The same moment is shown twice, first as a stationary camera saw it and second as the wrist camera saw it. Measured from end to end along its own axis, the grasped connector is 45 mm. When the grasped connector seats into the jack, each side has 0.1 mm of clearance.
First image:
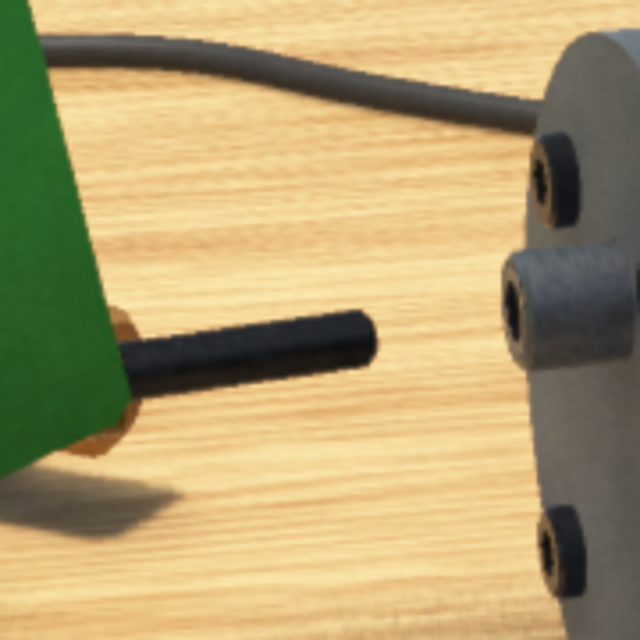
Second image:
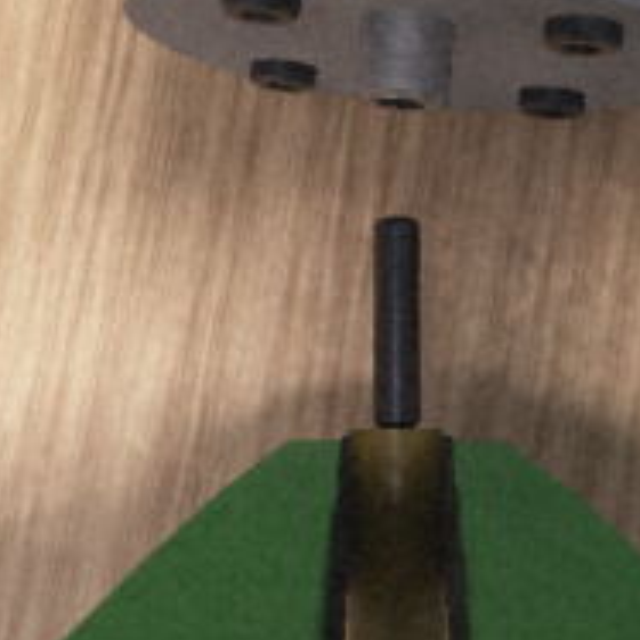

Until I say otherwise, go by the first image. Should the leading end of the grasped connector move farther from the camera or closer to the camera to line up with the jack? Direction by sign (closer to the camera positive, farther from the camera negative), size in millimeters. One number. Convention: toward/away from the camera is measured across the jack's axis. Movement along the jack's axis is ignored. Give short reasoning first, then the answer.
The first image: tip at (371, 337), jack at (513, 311)
The second image: tip at (396, 218), jack at (400, 103)
Let g be the gap along the axis, d the offset away from the first image's camera, and s the offset downward in the first image
s ≈ 0.8 mm
In the first image it looks 9.6 mm out along the axis: 0.97 g + 0.23 d = 9.6
In the second image it looks 0.8 mm across the axis (right is positive): -0.94 d + 0.35 s = 0.8
Solving: g = 10.0 mm, d = -0.6 mm
Answer: -0.6

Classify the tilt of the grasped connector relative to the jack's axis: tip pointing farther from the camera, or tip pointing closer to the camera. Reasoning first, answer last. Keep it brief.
If it were straight, the grasped connector would be seen about 79° from end-on
It's seen about 74° from end-on
Its rear end leans 79 - 74 = 5° closer to the camera, so its tip points farther from the camera
Answer: farther

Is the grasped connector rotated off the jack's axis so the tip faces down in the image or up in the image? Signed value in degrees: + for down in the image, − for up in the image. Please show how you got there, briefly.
Tip at (371, 337)
10 mm back along its center line: (227, 357)
If it were straight, that would be at (224, 351)
The difference has a component of 6.7 px down in the image
At about 15.15 px/mm, that's 6.7 / 15.15 = 0.4 mm
Its rear end leans asin(0.4 / 10) = 2° that way, so its tip points up in the image
Answer: -2
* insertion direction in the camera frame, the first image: [0.99, -0.09, 0.13]
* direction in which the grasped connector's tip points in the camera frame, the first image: [0.97, -0.12, 0.23]
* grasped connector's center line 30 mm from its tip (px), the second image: (396, 572)
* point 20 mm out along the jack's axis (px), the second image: (375, 333)
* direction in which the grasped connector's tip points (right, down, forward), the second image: [0.00, -0.99, 0.11]
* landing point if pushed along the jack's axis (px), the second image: (408, 105)
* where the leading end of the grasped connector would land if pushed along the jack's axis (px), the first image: (516, 323)

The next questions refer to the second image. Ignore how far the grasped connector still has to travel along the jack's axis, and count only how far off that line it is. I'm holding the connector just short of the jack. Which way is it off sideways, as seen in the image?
Right.
